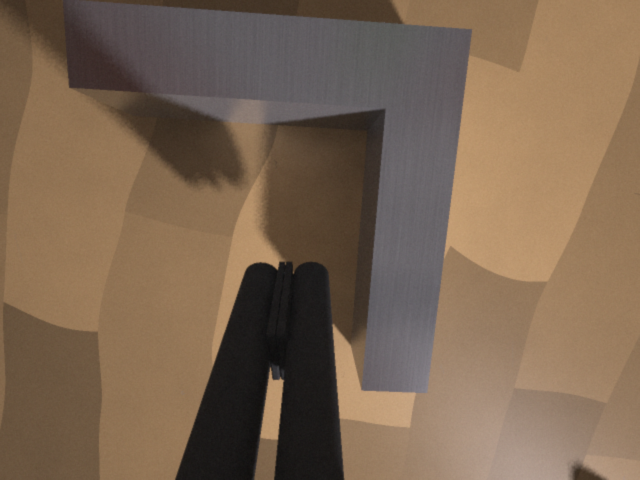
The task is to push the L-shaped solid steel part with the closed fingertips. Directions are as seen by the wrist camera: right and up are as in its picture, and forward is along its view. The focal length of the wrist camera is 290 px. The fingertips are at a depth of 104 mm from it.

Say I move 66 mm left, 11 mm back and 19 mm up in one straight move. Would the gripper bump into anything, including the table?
No.
